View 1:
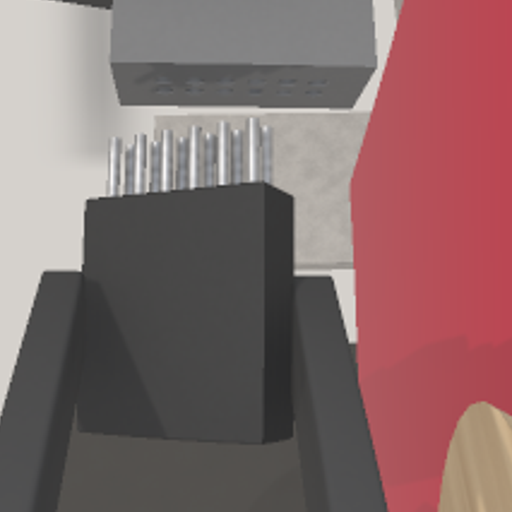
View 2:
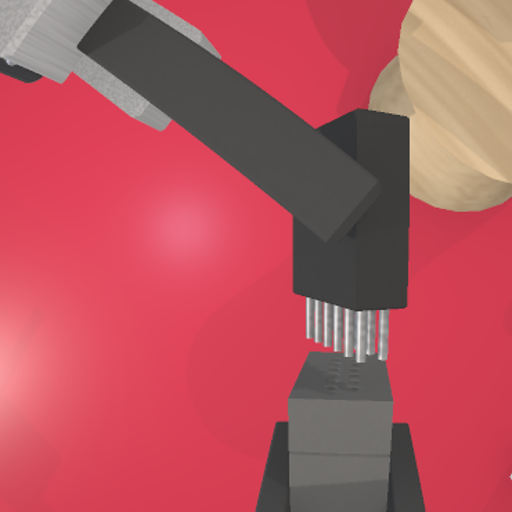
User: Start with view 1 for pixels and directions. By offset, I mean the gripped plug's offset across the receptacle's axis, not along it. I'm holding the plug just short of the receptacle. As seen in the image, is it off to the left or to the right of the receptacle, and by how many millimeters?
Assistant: To the left, 5.9 mm
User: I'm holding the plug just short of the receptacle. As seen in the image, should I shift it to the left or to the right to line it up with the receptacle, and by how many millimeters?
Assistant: To the right, 5.9 mm
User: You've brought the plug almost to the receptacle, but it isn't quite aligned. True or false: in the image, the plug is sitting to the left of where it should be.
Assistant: True
